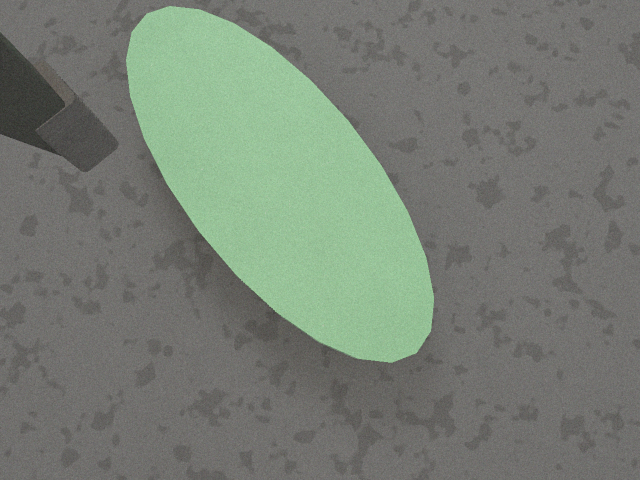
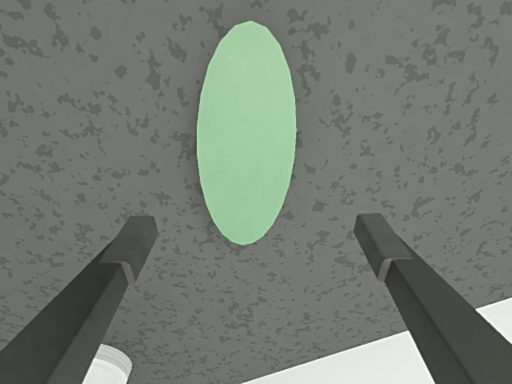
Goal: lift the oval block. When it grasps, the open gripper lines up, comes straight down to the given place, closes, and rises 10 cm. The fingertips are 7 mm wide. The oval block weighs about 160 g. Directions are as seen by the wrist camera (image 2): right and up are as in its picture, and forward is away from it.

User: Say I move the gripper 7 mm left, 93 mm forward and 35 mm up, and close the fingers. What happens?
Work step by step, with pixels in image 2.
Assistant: Open fingertips: (193, 163) and (298, 161)
Their height above the table: 10 mm
Way in: clear.
The fingers overlap it by 11 mm from their tips.
Width at the pads: 67 mm
Once gripped, the pads press on it head-on.
Weight: about 160 g
Center of mass: (246, 151), 9 mm horizontally from the middle of where it's gripped
The pads can hold that.
Answer: It's held firmly, and lifts cleanly.

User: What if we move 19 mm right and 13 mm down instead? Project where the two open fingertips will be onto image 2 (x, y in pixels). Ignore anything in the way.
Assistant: (204, 257) and (401, 254)

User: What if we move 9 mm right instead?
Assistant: (180, 225) and (377, 223)

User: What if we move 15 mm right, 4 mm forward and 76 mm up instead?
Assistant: (196, 40) and (387, 38)

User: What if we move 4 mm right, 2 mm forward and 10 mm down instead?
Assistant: (168, 248) and (361, 246)
